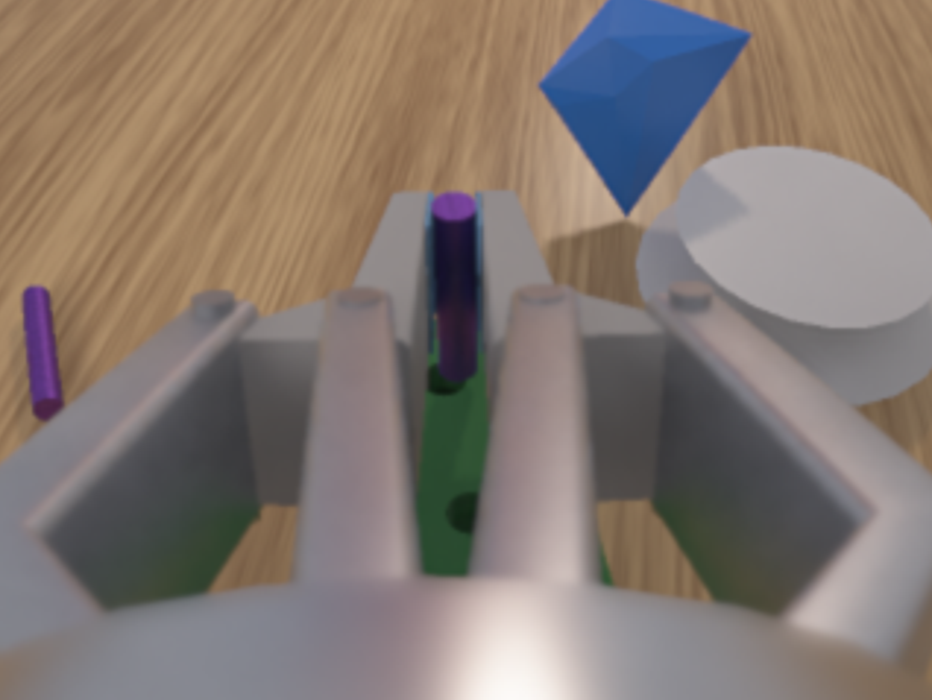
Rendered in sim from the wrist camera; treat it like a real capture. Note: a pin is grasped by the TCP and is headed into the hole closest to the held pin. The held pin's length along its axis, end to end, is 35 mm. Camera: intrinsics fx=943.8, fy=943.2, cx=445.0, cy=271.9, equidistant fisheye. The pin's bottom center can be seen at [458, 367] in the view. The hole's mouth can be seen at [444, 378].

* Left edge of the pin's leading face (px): [438, 367]
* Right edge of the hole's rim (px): [467, 377]
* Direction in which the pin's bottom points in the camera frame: [0.03, 0.74, 0.67]
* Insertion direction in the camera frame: [0.03, 0.74, 0.67]
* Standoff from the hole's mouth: 2.7 mm
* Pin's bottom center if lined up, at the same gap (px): [443, 368]
